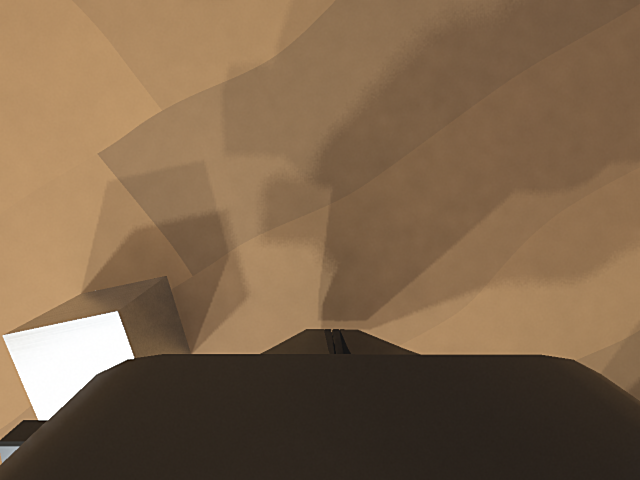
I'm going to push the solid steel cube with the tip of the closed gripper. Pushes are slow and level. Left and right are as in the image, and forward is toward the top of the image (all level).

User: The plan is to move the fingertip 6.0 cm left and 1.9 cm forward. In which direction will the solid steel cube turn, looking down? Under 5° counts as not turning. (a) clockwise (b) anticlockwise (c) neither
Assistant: b

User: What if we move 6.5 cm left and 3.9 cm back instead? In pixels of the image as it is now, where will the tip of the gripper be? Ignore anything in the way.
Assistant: (137, 450)
